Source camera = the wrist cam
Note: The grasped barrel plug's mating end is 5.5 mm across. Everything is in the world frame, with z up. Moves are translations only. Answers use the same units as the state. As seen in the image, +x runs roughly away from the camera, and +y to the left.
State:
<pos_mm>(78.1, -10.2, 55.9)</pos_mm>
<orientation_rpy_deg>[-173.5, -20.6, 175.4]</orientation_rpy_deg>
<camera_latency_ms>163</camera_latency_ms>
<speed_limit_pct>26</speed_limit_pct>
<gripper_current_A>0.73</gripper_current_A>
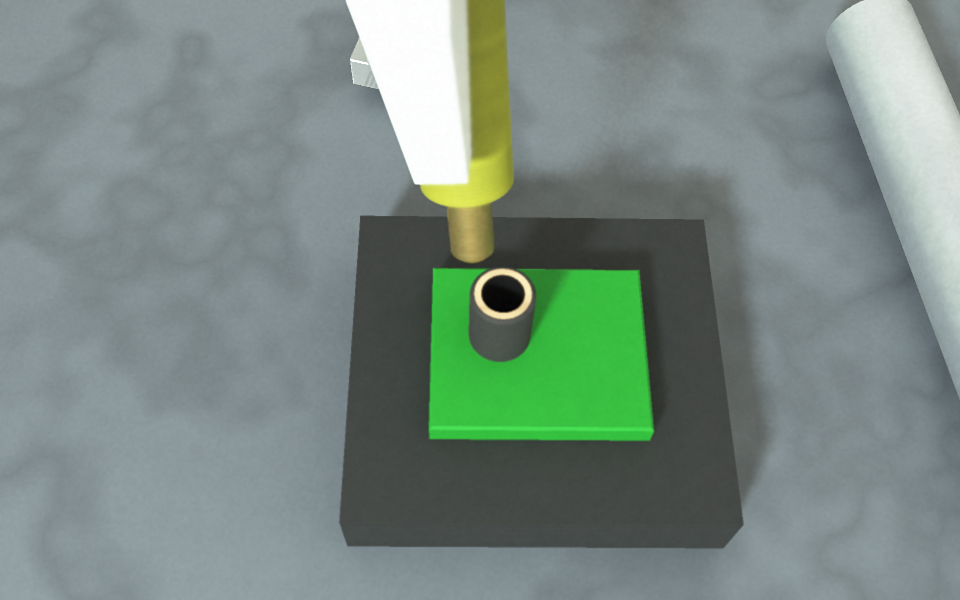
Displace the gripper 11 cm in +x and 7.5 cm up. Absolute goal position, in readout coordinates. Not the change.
(188.1, -10.2, 130.9)
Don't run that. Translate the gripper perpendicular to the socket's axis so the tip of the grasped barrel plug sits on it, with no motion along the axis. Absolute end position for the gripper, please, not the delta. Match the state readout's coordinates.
(78.2, -14.4, 55.9)
